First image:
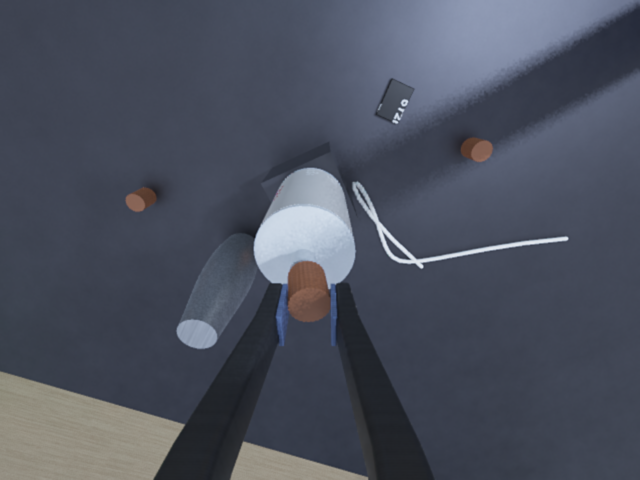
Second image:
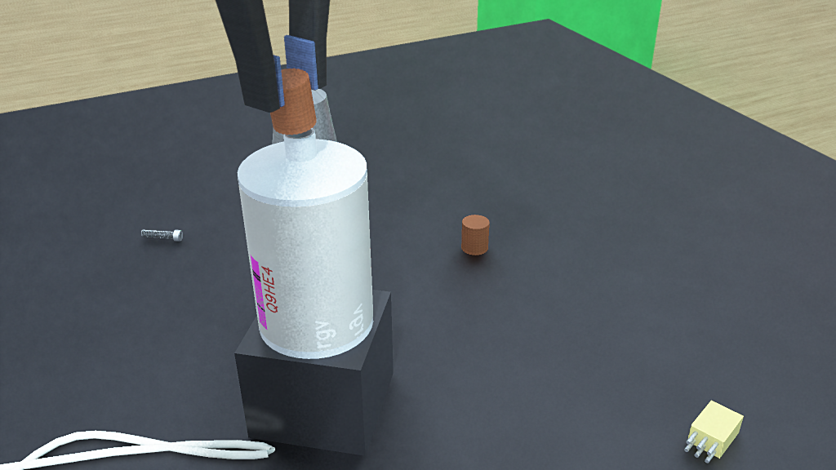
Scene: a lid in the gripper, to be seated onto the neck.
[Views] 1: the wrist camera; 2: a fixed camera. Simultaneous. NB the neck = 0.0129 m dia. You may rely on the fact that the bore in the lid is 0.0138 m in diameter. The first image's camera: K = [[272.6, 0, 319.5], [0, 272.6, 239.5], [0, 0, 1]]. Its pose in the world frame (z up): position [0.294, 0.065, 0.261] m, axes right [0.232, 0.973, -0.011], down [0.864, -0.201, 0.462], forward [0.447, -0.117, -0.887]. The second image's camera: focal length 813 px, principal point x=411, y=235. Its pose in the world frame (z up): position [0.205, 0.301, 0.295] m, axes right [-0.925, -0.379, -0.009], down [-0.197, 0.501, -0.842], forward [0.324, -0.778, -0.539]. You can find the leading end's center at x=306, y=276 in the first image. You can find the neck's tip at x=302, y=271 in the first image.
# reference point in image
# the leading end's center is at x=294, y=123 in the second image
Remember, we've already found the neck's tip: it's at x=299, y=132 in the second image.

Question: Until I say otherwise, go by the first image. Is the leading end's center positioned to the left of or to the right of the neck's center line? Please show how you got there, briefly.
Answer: Leading end at x=306, y=276, neck at x=302, y=271
Gap along the axis ≈ 4.7 mm
Pushed straight on, it lands at x=307, y=271
Its miss has a component of 4.4 px to the right
Scale that way ≈ 2.09 px/mm
Offset = 4.4 / 2.09 = 2.1 mm
Answer: right
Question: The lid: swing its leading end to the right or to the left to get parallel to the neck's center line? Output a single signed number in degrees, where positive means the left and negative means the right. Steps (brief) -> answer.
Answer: Leading end at x=306, y=276
20 mm back along its center line: x=309, y=305
If it were straight, that would be at x=303, y=305
The difference has a component of 6.1 px to the right
At about 2.5 px/mm, that's 6.1 / 2.5 = 2.4 mm
Its back end leans asin(2.4 / 20) = 7° that way, so its leading end points to the left
Answer: -7
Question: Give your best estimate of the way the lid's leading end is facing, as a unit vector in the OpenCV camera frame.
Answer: [-0.11, -0.46, 0.88]
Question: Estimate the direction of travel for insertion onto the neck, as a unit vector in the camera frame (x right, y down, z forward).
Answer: [0.01, -0.46, 0.89]
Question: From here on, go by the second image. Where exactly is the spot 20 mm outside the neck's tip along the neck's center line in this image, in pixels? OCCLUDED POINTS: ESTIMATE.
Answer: x=295, y=86
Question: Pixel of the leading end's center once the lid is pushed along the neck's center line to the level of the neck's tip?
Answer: x=295, y=134
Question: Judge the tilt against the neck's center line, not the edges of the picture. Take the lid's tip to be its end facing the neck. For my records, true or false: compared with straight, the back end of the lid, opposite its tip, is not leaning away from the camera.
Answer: True
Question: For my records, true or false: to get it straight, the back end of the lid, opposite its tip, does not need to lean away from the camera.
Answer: False
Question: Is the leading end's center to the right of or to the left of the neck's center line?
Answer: left
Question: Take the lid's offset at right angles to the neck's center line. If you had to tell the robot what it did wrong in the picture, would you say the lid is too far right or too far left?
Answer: I'd say it's too far left.
